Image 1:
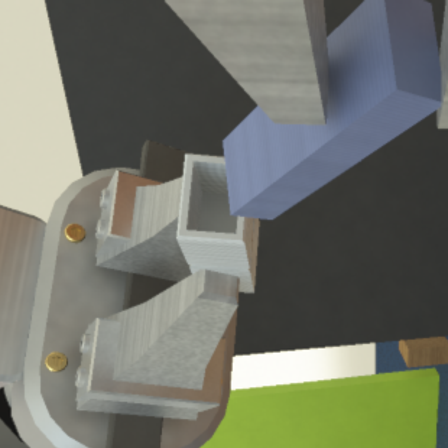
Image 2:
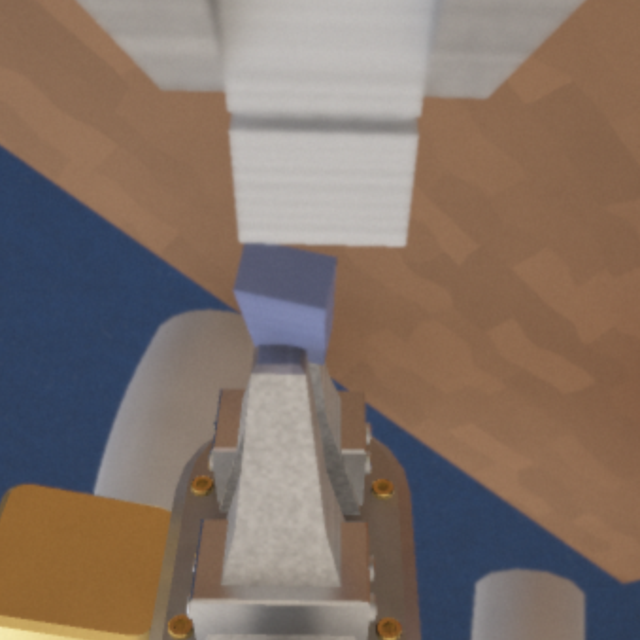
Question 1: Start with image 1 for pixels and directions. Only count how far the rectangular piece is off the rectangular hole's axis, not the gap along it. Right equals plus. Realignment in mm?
-5.4 mm
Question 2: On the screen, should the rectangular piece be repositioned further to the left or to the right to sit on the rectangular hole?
It should be repositioned further to the left.
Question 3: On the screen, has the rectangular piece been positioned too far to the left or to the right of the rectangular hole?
It has been positioned too far to the right.
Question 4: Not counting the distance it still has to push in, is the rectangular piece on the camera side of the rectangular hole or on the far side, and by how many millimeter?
On the camera side, 6.0 mm.
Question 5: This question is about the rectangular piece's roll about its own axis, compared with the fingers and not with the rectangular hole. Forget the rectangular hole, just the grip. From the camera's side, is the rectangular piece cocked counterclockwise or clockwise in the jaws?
counterclockwise
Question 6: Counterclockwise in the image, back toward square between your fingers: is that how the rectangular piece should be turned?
No
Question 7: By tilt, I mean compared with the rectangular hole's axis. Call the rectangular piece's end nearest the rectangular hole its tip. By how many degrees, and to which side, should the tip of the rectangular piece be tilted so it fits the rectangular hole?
29° to the right
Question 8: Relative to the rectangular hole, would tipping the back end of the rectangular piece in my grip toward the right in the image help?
No
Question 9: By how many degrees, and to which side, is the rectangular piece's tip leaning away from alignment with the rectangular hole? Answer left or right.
29 degrees, left
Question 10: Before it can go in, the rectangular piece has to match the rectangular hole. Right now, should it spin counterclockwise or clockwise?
clockwise
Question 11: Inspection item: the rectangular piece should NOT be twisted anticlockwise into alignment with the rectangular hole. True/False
True
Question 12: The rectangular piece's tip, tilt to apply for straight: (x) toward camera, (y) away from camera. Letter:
x
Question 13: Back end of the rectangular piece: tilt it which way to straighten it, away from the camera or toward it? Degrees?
Away from the camera, 9°
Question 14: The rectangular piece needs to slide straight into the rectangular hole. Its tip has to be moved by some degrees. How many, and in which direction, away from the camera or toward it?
9 degrees, toward the camera.
